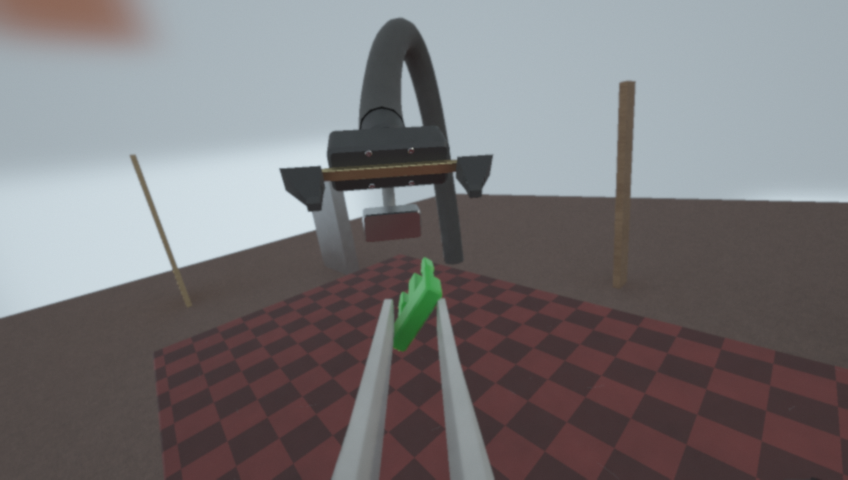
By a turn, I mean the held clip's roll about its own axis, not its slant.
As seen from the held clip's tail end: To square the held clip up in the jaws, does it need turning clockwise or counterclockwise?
counterclockwise
